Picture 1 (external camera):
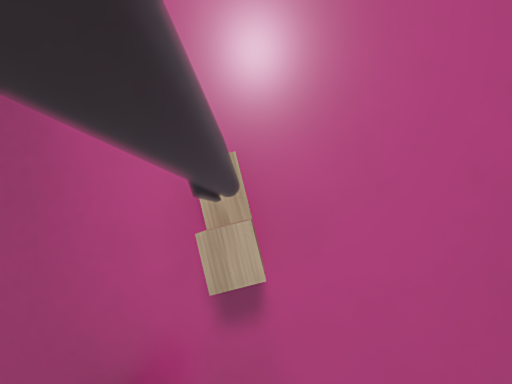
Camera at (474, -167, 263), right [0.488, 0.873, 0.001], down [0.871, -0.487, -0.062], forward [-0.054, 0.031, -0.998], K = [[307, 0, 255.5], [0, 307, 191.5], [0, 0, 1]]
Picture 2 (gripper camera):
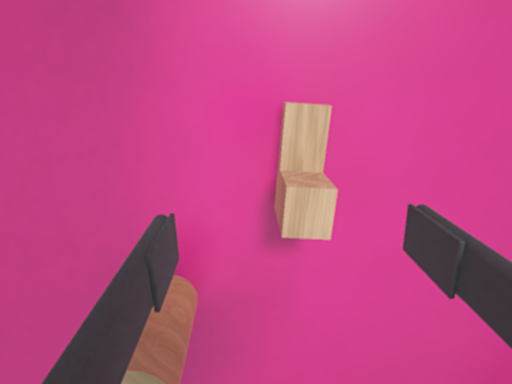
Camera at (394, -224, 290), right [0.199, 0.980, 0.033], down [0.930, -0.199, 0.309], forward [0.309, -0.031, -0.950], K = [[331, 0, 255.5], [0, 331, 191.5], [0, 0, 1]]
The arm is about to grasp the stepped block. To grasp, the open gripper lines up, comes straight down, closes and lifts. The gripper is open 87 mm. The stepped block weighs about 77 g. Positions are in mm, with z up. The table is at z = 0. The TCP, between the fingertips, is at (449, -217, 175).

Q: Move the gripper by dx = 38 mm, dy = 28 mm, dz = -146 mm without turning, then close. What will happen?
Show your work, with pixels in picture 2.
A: Open fingertips: (256, 193) and (360, 189)
Their height above the table: 29 mm
Way in: clear.
The fingers overlap it by 35 mm from their tips.
Width at the pads: 37 mm
Once gripped, the pads press on it head-on.
Weight: about 77 g
Center of mass: (302, 183), 6 mm horizontally from the middle of where it's gripped
The pads can hold that.
Answer: It's held firmly, and lifts cleanly.

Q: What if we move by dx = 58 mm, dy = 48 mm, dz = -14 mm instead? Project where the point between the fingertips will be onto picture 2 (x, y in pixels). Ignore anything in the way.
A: (408, 309)

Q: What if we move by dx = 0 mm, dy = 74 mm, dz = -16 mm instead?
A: (459, 181)

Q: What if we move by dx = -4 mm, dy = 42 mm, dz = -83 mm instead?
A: (339, 154)

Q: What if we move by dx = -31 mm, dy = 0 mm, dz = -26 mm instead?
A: (271, 141)

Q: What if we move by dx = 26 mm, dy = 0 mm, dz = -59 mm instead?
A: (285, 229)

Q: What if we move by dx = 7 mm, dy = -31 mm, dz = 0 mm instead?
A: (216, 263)

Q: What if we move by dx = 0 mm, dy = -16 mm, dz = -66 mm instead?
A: (249, 187)

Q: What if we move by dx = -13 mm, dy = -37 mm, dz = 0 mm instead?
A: (188, 219)
